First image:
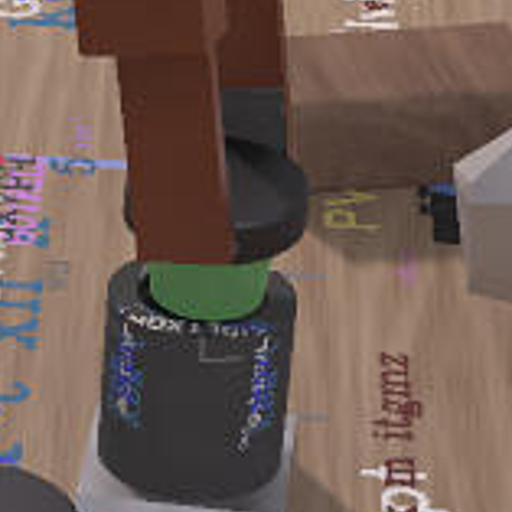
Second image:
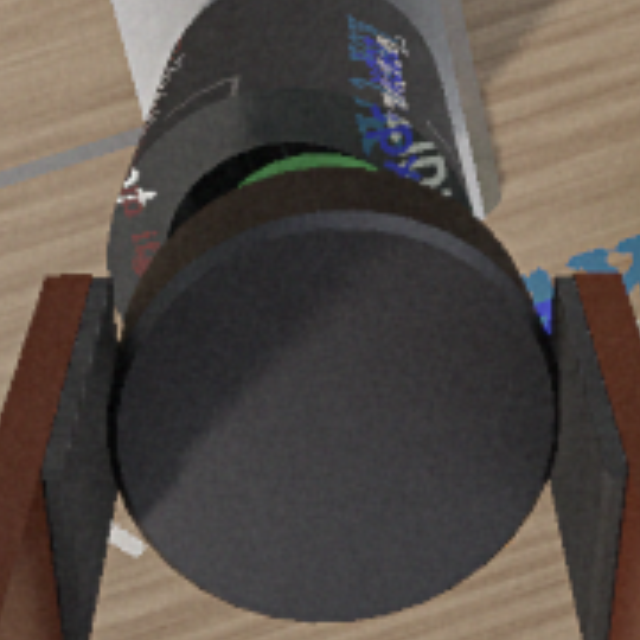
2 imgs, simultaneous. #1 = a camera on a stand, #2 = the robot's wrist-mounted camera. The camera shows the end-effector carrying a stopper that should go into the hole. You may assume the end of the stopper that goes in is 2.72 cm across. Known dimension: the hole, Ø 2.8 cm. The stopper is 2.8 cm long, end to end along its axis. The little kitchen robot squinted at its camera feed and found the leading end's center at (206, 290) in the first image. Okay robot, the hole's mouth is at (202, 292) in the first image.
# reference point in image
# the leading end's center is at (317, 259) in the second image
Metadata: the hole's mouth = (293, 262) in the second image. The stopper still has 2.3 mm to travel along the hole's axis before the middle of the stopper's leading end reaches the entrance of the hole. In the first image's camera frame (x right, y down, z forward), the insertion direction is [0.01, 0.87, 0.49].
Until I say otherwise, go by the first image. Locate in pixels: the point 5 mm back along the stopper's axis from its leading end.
(208, 270)
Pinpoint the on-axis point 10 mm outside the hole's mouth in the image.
(205, 251)
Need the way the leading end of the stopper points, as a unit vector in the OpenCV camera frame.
[0.02, 0.83, 0.56]
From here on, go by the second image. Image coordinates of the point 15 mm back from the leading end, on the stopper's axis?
(327, 342)
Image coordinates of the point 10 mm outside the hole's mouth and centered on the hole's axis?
(290, 317)
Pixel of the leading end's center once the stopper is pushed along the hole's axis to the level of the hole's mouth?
(317, 248)
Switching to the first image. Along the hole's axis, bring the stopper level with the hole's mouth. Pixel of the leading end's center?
(205, 299)
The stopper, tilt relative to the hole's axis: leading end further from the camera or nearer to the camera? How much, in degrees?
4° further
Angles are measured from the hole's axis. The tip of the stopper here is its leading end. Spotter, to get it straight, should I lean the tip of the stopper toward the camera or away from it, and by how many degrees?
Toward the camera, 4°
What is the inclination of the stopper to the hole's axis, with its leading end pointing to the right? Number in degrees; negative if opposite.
-1
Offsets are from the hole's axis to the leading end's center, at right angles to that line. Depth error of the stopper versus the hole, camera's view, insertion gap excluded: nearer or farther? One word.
nearer
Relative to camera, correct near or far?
Far
